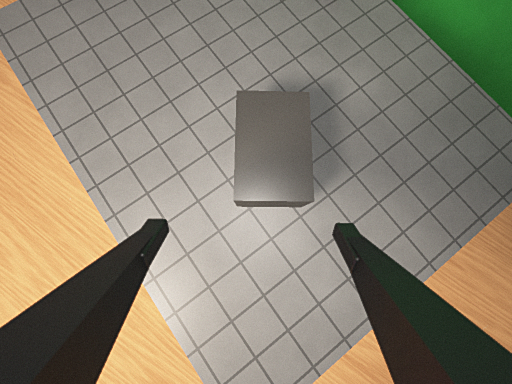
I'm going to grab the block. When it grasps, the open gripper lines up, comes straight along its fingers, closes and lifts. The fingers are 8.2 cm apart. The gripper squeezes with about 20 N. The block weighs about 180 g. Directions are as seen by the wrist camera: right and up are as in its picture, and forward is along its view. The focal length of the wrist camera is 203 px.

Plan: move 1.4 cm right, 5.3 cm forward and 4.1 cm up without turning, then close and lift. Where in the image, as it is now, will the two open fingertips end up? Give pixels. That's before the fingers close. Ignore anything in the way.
[217, 159] and [325, 162]

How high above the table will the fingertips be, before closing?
3.6 cm

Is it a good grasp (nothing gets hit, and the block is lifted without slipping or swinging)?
Yes
